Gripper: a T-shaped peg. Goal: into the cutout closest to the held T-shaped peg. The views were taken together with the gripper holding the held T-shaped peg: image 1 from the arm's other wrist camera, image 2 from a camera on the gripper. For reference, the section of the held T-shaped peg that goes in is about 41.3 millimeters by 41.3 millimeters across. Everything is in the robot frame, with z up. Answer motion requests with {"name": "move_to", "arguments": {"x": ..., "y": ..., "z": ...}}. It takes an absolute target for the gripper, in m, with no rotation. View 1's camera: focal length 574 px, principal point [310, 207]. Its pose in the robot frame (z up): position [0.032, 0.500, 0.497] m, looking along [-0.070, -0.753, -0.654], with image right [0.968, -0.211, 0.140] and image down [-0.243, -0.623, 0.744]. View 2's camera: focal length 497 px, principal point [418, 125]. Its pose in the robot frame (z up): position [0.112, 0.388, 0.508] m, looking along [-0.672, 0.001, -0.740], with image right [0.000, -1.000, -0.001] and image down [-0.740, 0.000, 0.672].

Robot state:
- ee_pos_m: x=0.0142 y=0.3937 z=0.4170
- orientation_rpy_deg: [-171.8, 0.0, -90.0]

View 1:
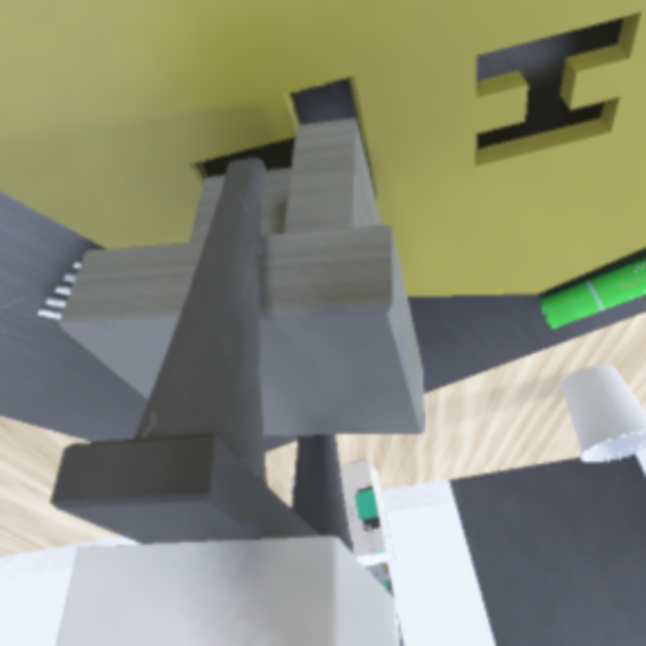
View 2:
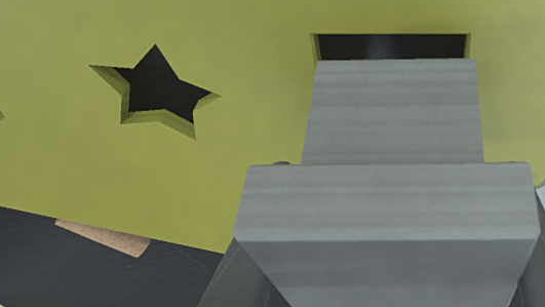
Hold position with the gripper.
{"name": "move_to", "arguments": {"x": 0.0142, "y": 0.3937, "z": 0.4170}}
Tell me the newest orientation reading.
[-171.8, 0.0, -90.0]
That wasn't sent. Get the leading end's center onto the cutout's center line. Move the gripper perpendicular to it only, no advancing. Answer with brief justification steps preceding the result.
Now at x=0.0142 y=0.3937 z=0.4170
Move by x=-0.0006 y=0.0025 z=0.0000
x: 0.0142 - 0.0006 = 0.0136
y: 0.3937 + 0.0025 = 0.3962
z: 0.4170 + 0.0000 = 0.4170
Answer: {"name": "move_to", "arguments": {"x": 0.0136, "y": 0.3962, "z": 0.4170}}
